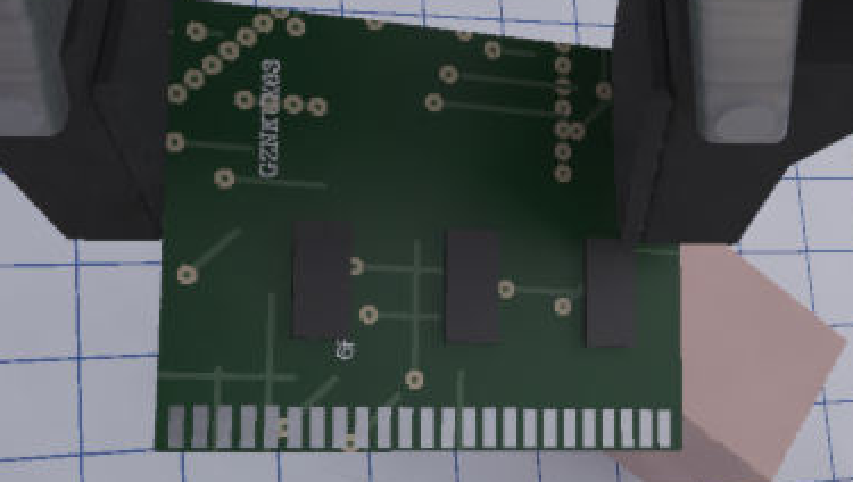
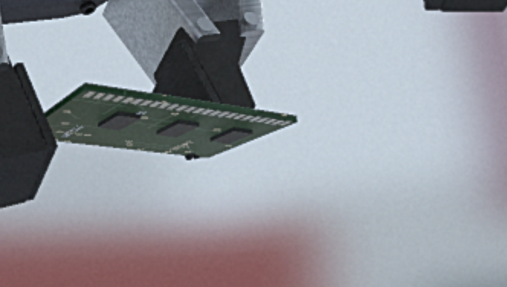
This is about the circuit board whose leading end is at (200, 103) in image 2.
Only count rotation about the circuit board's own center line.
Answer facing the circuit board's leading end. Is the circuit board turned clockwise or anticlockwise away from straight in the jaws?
clockwise
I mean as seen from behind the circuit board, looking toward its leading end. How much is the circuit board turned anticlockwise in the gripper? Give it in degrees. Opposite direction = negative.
+18
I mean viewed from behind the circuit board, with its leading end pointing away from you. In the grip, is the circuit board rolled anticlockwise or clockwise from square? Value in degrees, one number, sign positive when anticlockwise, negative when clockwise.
+18
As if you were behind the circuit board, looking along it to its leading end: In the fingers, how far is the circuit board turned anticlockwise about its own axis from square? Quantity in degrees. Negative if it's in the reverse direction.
+18
